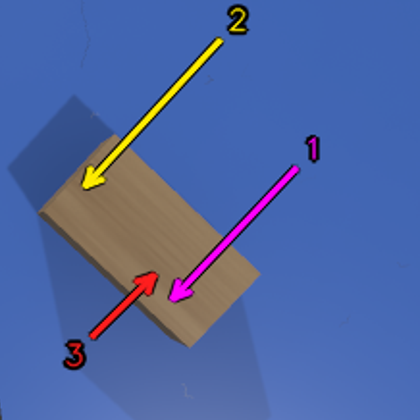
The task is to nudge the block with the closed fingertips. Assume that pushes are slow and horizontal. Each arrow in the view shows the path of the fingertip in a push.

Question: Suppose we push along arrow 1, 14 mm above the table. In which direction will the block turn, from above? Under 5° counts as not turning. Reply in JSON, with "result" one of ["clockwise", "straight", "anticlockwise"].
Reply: {"result": "clockwise"}
